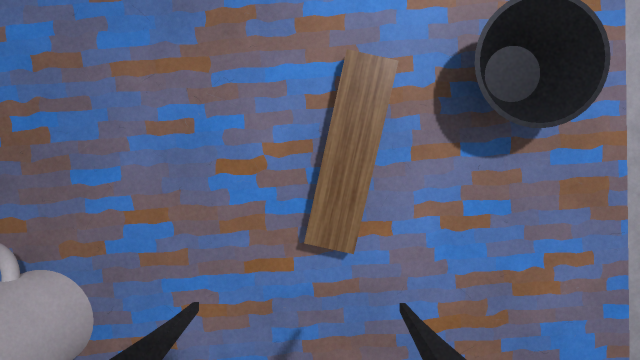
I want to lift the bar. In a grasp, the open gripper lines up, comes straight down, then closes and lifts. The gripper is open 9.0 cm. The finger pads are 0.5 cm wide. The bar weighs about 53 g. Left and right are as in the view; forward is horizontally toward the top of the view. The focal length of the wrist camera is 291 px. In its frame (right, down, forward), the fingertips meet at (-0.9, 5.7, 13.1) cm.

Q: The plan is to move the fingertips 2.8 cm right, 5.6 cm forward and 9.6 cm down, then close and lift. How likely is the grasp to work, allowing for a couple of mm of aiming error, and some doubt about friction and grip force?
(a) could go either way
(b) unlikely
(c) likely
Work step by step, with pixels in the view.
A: Open fingertips: (286, 173) and (403, 173)
Their height above the table: 1.1 cm
Way in: clear.
The fingers overlap it by 0.4 cm from their tips.
Width at the pads: 4.0 cm
Once gripped, the pads press on it about 10° from head-on.
Weight: about 53 g
Center of mass: (349, 154), 1.5 cm horizontally from the middle of where it's gripped
The pads can hold that.
Answer: c
